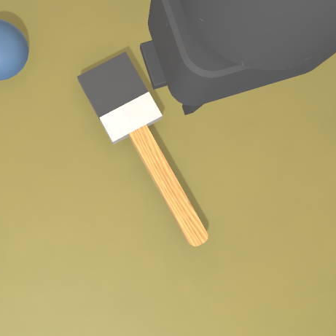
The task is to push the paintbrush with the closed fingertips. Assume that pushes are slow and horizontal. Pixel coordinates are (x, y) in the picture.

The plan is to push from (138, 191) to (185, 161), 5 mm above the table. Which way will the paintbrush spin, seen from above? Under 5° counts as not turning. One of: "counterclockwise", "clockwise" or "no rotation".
counterclockwise

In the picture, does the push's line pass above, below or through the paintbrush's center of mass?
Below it

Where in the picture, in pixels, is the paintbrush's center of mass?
(138, 131)

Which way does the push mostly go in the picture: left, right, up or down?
right
